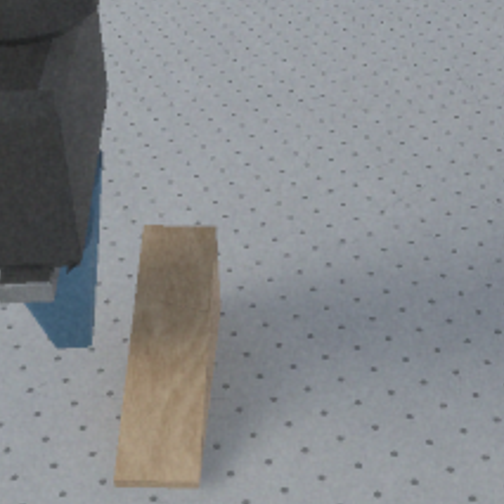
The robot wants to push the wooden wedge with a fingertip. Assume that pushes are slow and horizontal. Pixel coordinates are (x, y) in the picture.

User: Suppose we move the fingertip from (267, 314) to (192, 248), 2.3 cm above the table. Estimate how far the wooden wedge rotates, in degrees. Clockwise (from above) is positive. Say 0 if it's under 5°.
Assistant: -20
